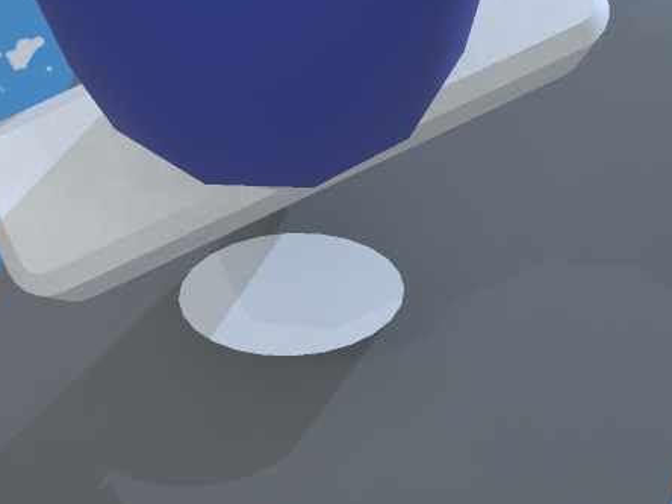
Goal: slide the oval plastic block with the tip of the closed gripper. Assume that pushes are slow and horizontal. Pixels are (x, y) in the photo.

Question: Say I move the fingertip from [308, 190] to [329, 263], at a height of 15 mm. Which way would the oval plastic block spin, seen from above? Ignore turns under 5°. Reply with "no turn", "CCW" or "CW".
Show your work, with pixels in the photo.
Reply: In the photo, it goes mostly down.
The center of mass is at [293, 296].
The push's line passes right of the center of mass.
Pushing down, right of the center of mass, turns it clockwise.
Answer: CW
